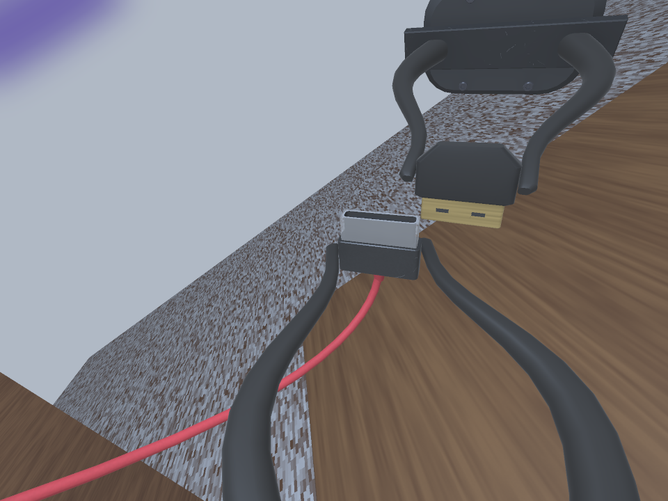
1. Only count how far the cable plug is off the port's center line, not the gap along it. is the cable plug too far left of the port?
no
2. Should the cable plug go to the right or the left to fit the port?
It should go to the left.
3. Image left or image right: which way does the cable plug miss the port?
Image right
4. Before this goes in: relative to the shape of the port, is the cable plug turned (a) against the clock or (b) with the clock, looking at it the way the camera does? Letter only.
b
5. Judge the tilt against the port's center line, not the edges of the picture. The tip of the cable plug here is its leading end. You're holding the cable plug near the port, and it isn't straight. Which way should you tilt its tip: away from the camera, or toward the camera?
away
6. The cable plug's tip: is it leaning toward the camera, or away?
toward
